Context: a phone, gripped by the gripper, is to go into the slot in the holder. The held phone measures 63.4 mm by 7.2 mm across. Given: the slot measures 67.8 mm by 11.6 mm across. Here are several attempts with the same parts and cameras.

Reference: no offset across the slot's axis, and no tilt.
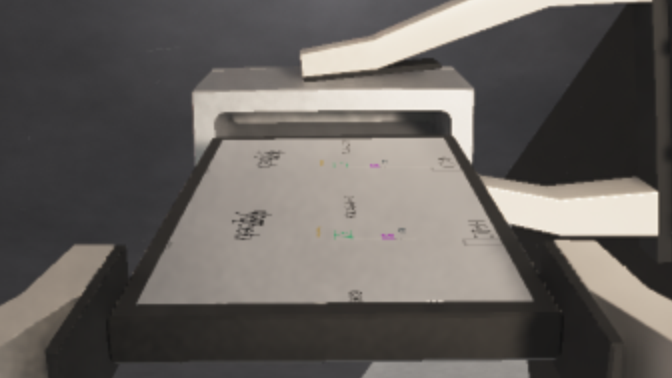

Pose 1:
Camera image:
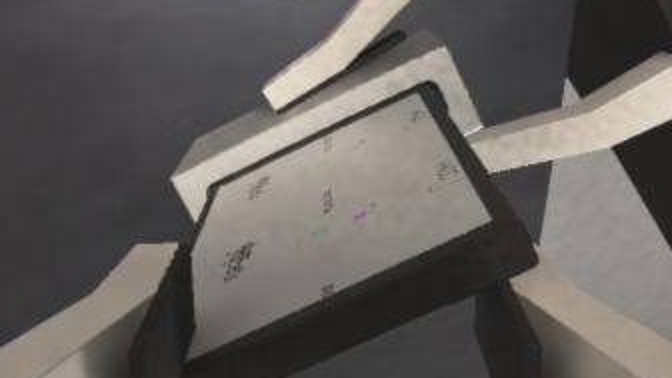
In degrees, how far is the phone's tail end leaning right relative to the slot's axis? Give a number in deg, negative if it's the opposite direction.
0
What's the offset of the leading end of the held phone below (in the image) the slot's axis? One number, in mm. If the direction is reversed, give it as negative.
-1.0
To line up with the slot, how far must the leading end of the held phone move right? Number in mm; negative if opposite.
0.6
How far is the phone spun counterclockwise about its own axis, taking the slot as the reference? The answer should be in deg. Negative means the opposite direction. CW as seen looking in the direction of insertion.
0
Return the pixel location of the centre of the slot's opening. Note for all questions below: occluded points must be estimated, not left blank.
(325, 151)
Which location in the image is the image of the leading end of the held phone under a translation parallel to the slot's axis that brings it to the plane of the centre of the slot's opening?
(323, 147)
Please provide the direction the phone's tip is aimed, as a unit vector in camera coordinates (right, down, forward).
[-0.01, -0.37, 0.93]

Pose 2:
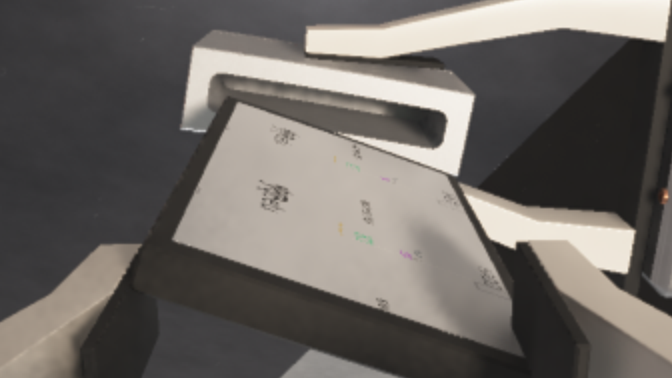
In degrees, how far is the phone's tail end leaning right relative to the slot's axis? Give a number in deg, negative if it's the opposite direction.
0
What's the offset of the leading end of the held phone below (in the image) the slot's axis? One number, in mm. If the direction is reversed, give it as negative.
5.9
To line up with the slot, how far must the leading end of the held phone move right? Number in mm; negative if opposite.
-2.6
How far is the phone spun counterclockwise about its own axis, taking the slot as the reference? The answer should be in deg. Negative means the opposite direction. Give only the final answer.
-10
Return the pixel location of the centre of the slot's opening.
(327, 110)
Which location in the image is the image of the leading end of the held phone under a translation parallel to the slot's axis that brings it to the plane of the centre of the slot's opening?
(336, 131)
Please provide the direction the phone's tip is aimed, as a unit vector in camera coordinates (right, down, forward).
[-0.02, -0.37, 0.93]

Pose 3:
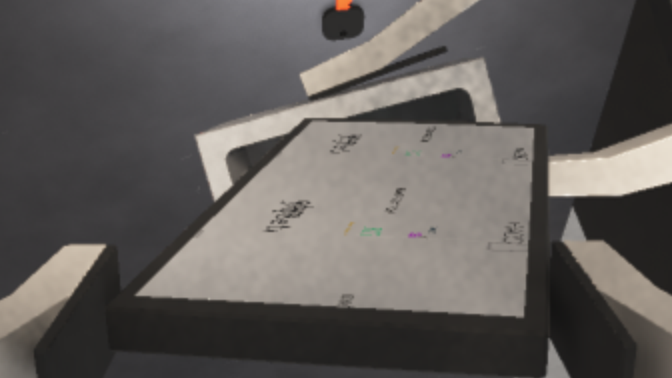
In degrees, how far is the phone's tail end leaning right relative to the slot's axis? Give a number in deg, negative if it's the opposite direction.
-10
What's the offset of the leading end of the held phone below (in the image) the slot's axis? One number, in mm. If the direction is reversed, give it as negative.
-2.2
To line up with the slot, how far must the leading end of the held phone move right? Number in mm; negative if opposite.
-19.1
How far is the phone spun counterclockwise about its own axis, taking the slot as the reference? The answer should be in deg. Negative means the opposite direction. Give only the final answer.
-15
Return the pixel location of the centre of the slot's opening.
(350, 138)
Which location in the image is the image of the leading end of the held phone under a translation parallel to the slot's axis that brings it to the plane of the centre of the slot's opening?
(421, 130)
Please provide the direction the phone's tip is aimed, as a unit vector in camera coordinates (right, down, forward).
[0.20, -0.40, 0.90]

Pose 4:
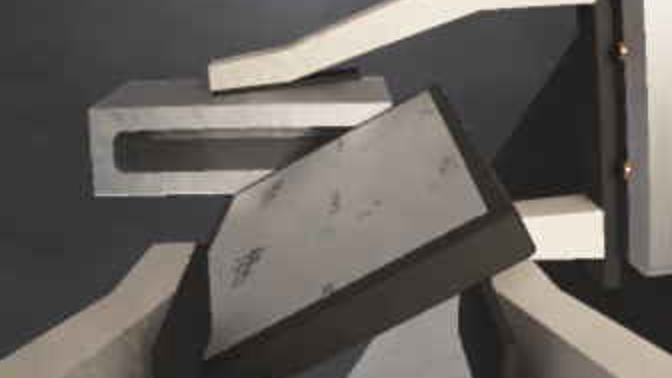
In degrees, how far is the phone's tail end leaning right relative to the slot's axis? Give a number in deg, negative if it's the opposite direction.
-1
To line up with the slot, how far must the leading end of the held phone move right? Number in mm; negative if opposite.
-25.7
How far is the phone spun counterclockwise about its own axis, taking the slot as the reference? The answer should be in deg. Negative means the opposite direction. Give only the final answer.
29
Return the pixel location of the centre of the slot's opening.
(239, 149)
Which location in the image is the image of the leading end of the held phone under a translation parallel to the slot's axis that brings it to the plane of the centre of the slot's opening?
(337, 149)
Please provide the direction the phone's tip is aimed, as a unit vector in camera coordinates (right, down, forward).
[0.02, -0.36, 0.93]

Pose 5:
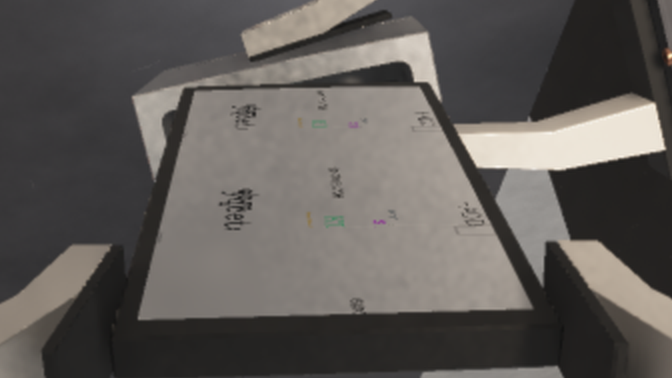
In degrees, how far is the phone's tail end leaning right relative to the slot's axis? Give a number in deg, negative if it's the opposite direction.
3
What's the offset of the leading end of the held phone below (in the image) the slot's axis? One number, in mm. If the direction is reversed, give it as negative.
-3.8
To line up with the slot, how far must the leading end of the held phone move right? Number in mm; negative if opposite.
-5.3
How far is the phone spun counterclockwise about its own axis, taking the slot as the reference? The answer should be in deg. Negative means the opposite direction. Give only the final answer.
-12
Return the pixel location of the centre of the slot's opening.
(287, 106)
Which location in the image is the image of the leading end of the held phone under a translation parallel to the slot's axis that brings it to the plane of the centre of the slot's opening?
(307, 91)
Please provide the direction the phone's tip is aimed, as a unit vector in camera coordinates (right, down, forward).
[-0.06, -0.48, 0.88]

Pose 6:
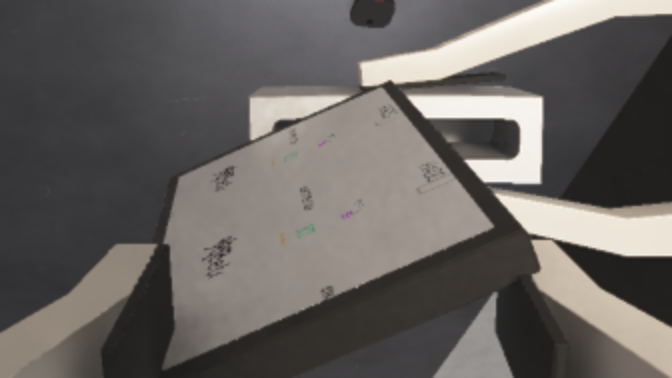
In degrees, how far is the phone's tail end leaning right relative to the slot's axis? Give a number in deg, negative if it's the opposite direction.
5
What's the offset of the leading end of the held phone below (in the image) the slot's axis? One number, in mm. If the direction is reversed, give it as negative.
-1.0
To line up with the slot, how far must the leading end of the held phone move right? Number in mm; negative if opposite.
29.9
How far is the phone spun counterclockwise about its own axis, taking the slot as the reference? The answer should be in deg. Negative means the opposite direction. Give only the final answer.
23
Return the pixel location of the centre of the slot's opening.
(397, 138)
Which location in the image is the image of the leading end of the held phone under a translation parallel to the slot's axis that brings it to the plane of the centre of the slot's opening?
(286, 135)
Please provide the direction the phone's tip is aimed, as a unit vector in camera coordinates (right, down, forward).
[-0.09, -0.39, 0.92]

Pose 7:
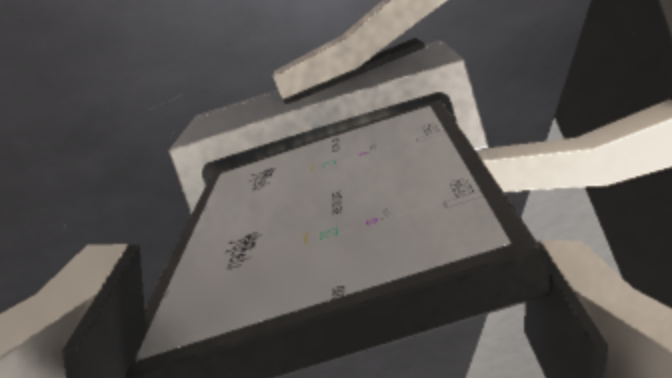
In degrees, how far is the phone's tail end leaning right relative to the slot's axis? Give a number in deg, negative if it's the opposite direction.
0
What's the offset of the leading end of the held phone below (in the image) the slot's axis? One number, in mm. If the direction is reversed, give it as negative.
0.3
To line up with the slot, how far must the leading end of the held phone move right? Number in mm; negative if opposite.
-0.1
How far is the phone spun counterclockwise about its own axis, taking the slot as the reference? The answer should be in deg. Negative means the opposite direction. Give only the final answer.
1
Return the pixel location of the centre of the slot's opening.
(328, 147)
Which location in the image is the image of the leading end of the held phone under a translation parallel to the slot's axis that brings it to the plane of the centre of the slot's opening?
(328, 148)
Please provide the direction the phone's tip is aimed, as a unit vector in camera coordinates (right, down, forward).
[0.00, -0.37, 0.93]
